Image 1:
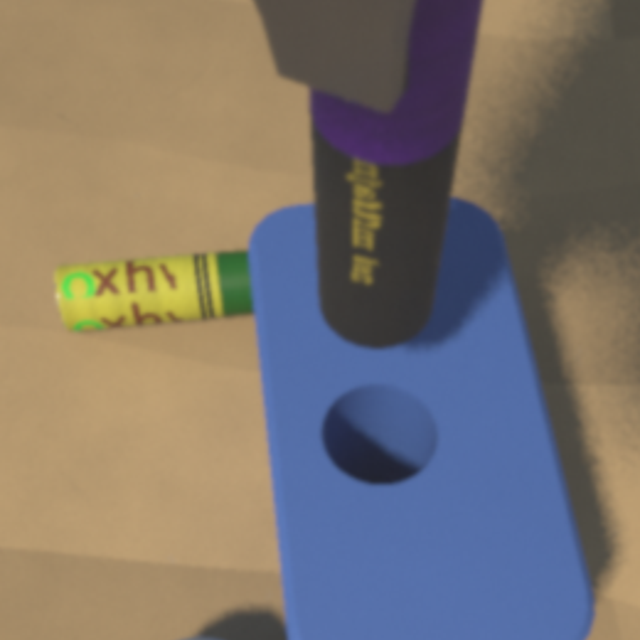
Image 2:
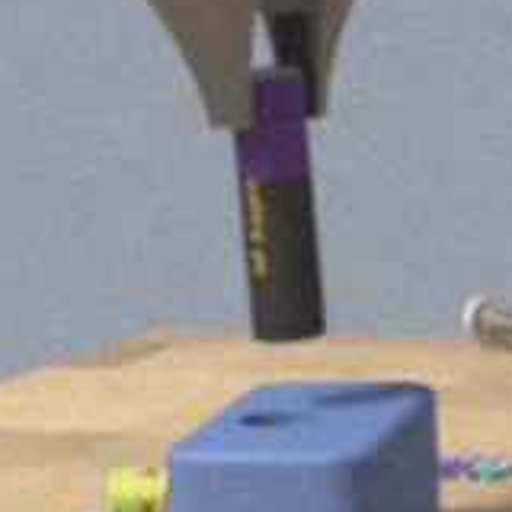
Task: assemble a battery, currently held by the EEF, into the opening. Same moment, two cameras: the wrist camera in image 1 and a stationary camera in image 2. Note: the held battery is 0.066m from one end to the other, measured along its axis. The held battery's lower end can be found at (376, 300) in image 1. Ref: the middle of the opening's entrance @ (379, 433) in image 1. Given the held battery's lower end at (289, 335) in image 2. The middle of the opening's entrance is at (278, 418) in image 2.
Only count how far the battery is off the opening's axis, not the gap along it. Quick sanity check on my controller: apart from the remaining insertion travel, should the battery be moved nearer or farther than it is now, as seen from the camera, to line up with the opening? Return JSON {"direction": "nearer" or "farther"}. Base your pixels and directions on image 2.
{"direction": "nearer"}

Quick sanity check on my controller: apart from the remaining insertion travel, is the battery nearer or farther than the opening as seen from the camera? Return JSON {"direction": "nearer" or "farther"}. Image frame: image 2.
{"direction": "farther"}

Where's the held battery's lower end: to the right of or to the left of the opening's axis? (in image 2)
Right

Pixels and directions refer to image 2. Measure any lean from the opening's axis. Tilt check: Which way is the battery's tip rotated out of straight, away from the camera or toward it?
The tip is rotated 3.9° away from the camera.

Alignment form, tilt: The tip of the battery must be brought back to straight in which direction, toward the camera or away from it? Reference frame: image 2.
The tip must be brought back 3.9° toward the camera.

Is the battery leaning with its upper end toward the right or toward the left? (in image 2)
Its upper end is leaning toward the left.

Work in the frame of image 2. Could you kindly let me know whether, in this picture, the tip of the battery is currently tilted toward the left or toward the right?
The tip is tilted toward the right.
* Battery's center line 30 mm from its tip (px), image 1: (383, 166)
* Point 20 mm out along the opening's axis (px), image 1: (387, 366)
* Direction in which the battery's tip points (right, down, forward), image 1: [-0.05, 0.34, 0.94]
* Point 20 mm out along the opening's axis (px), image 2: (275, 336)
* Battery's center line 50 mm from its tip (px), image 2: (270, 134)
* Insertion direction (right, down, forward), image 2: [0.04, 0.99, 0.09]
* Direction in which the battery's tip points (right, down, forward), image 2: [0.09, 0.98, 0.16]
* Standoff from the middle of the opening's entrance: 18.0 mm
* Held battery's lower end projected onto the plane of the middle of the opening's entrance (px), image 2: (293, 408)
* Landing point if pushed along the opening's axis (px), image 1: (370, 364)
